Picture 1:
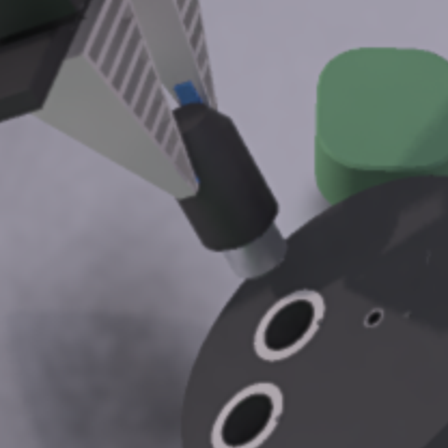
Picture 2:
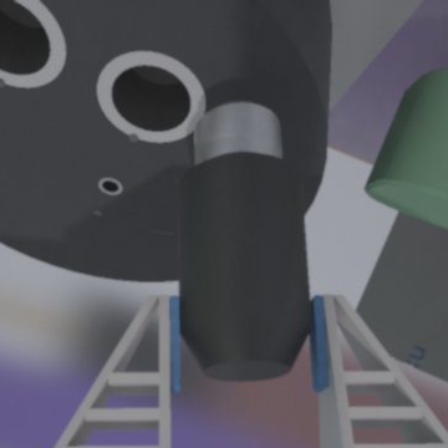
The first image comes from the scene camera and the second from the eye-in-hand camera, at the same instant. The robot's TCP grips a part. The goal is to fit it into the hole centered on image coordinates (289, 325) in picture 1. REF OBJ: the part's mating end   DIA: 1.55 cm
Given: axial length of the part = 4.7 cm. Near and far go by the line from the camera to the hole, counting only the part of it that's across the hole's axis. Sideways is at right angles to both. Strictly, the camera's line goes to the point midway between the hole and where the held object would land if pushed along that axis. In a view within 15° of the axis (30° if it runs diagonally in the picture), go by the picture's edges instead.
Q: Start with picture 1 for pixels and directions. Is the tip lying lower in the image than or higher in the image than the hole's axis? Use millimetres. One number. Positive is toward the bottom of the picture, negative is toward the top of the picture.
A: -6.3

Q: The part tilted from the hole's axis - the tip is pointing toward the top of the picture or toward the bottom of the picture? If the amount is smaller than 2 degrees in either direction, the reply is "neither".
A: Down

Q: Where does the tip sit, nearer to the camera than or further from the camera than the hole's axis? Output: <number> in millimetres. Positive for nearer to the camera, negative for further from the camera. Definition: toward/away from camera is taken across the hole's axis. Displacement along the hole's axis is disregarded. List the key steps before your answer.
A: Picture 1: tip at [263, 264], hole at [289, 325]
Picture 2: tip at [236, 120], hole at [151, 100]
Let g be the gap along the axis, d the offset away from picture 1's camera, and s the offset downward in picture 1
s ≈ -6.3 mm
In picture 1 it looks 15.3 mm out along the axis: 0.82 g + 0.57 d = 15.3
In picture 2 it looks -0.6 mm out along the axis: 0.67 g - 0.54 d - 0.51 s = -0.6
Solving: g = 7.4 mm, d = 16.2 mm
Final answer: -16.2
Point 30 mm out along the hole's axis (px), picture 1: [216, 253]
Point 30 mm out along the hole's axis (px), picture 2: [123, 222]
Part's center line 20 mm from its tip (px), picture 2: [240, 219]
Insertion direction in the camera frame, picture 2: [0.14, -0.89, 0.43]
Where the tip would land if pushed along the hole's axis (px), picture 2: [240, 92]
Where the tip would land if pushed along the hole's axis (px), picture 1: [280, 281]
